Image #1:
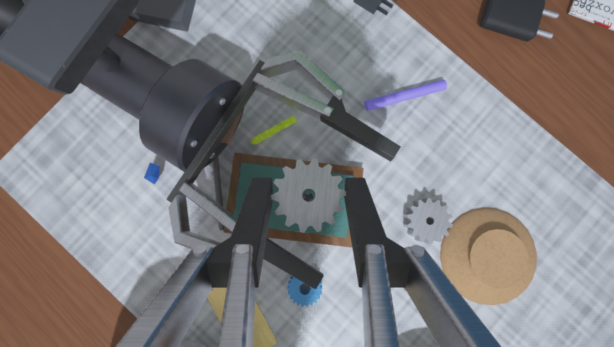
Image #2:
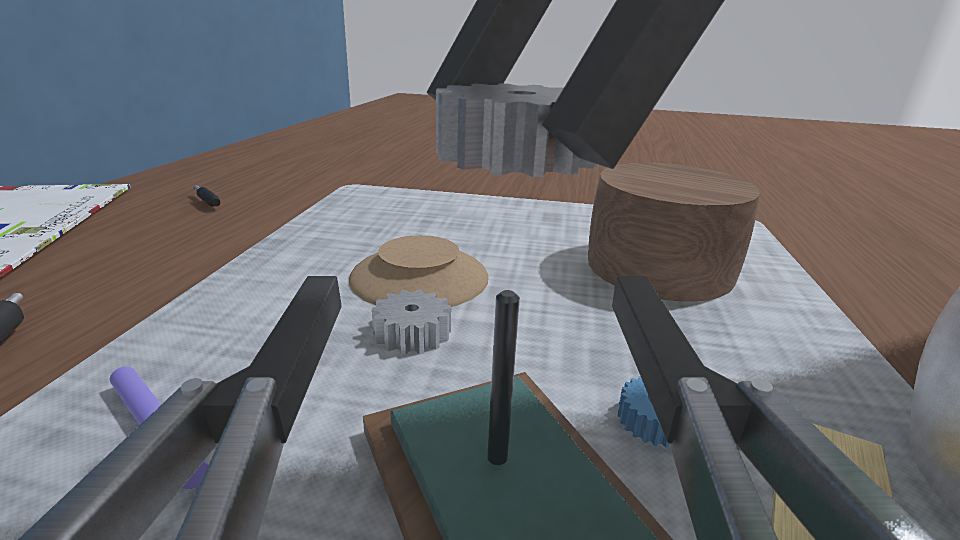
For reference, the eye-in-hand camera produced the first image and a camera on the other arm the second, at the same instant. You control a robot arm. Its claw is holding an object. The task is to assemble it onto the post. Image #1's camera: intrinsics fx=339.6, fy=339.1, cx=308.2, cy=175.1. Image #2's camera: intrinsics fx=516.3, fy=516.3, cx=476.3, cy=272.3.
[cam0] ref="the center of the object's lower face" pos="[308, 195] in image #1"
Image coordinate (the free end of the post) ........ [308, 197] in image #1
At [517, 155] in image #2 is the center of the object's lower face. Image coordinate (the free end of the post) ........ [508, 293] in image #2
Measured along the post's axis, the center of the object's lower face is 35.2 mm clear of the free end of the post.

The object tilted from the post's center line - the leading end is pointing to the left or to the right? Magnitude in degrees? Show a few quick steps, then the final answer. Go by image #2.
Leading end at [517, 155]
10 mm back along its center line: [520, 109]
If it were straight, that would be at [520, 109]
The difference has a component of 0.1 px to the right
At about 4.62 px/mm, that's 0.1 / 4.62 = 0.0 mm
Its top leans asin(0.0 / 10) = 0° that way
=> 0°
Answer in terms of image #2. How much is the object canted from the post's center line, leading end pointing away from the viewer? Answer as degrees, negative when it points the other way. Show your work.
Leading end at [517, 155]
10 mm back along its center line: [520, 109]
If it were straight, that would be at [520, 109]
The difference has a component of 0.0 px away from the viewer
At about 0.7 px/mm, that's 0.0 / 0.7 = 0.0 mm
Its top leans asin(0.0 / 10) = 0° that way
=> 0
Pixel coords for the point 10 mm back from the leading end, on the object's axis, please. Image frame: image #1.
[308, 195]
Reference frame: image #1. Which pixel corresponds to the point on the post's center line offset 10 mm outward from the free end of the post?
[308, 196]
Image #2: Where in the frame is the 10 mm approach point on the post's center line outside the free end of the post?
[510, 257]
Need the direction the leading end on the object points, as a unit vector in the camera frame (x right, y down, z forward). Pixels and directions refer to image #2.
[-0.03, 0.90, 0.43]
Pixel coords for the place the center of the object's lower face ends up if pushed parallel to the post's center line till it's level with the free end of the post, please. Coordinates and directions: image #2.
[508, 293]
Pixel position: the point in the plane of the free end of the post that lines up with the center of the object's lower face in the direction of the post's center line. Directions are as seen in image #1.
[308, 197]
